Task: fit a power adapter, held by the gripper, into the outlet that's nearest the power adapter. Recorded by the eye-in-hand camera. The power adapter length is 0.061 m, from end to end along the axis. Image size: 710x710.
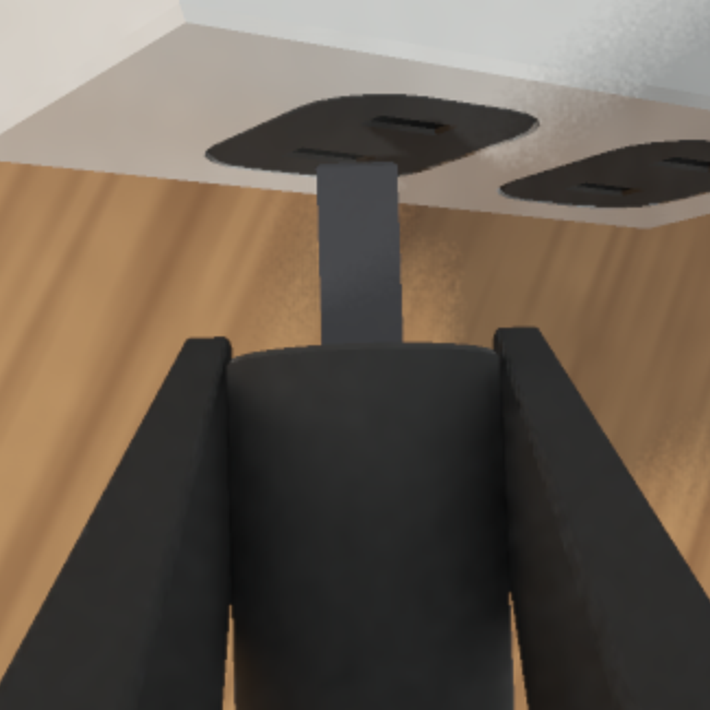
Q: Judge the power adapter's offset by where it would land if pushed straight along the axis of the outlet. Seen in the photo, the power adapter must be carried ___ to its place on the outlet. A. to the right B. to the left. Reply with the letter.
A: A
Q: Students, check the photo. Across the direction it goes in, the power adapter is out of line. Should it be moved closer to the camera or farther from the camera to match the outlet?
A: Farther
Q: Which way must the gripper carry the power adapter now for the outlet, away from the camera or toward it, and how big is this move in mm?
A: Away from the camera, 11.5 mm.
